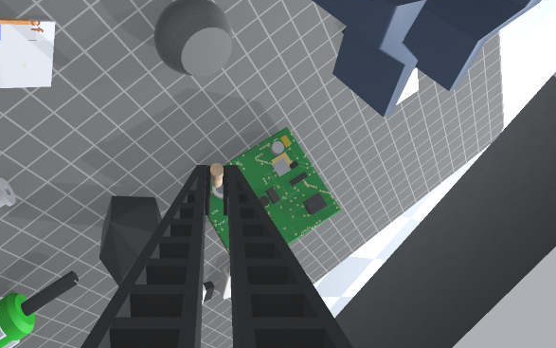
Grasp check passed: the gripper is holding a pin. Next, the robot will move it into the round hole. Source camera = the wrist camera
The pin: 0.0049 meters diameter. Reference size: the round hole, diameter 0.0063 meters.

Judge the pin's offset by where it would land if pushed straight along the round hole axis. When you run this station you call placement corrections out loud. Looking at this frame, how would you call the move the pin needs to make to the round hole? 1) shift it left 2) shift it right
2

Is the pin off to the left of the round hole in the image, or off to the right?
It's off to the left.

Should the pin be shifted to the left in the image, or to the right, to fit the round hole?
It should be shifted to the right.
